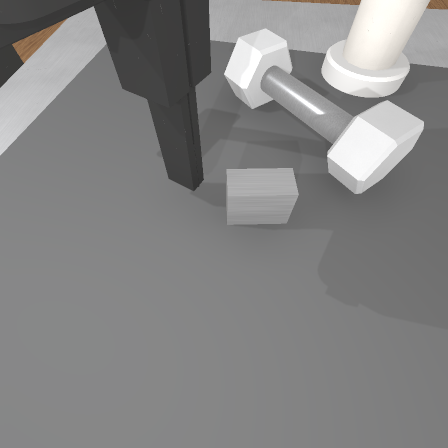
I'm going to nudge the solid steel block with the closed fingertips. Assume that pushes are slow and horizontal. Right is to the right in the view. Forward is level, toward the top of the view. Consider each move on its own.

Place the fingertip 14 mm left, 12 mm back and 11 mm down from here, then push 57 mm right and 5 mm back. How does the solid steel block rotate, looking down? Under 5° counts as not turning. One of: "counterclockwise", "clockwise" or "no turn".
no turn

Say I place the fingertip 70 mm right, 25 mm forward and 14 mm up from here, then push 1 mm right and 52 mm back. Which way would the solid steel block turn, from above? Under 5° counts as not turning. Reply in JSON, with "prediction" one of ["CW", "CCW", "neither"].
{"prediction": "CW"}

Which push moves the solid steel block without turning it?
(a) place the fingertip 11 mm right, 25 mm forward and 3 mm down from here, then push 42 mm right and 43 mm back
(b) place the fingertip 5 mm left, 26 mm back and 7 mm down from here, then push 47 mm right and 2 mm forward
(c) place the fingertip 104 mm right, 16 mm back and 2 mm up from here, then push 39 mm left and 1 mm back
(c)

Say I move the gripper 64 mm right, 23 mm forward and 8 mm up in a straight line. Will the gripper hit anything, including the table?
No.

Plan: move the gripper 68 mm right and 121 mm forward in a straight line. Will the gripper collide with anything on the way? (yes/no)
yes

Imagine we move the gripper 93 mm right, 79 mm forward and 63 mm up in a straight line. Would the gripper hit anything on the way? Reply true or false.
false

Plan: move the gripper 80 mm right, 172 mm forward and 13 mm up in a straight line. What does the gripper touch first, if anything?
The dumbbell

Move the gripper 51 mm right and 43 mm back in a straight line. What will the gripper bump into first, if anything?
The solid steel block
